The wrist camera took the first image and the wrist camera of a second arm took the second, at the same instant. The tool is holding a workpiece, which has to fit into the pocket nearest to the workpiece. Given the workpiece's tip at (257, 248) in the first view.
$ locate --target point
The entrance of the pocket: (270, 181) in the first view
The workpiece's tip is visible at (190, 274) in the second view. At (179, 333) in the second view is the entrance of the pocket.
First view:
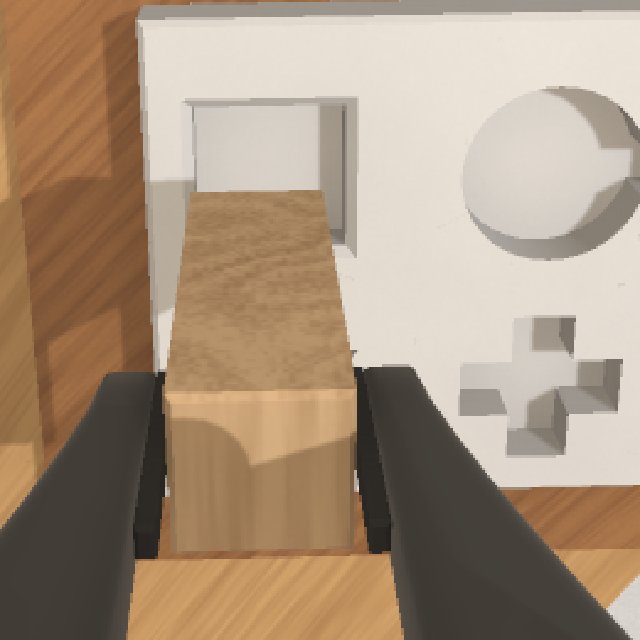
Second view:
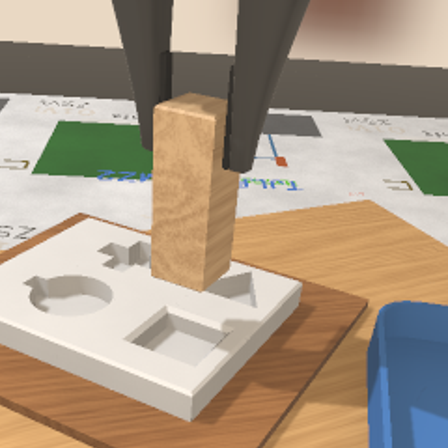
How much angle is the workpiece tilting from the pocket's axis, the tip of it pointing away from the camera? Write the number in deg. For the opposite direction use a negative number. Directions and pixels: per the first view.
-0.2

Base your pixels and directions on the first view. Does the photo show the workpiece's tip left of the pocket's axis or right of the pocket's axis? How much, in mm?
left, 3 mm

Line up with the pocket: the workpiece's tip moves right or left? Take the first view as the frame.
right

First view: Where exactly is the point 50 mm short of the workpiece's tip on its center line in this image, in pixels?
(261, 444)

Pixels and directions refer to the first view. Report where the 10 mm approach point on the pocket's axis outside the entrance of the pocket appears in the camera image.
(271, 203)

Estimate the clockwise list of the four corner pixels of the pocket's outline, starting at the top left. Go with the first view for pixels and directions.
(191, 110), (347, 107), (346, 249), (196, 252)

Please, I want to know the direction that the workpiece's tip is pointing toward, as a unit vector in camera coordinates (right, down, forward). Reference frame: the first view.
[-0.02, -0.29, 0.96]

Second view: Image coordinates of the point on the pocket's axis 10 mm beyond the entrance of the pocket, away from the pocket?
(181, 311)

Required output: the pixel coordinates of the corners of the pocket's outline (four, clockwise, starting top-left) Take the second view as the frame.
(129, 338), (167, 308), (228, 329), (193, 362)

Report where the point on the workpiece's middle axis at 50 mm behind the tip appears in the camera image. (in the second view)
(200, 124)

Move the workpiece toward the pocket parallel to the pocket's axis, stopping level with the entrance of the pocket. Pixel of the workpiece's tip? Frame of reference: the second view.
(187, 334)

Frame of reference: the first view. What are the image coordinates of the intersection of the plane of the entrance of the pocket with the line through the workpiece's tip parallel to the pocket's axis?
(256, 186)

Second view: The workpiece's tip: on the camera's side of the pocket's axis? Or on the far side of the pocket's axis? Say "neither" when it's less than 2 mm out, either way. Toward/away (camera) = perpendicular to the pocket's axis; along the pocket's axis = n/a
neither
